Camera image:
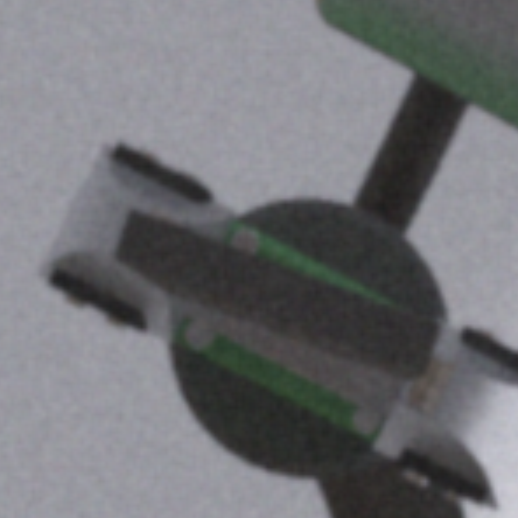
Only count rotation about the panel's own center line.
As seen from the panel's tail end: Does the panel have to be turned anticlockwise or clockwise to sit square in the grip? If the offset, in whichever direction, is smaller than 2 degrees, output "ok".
Anticlockwise
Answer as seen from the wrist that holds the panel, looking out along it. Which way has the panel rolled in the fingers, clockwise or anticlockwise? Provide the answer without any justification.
Clockwise
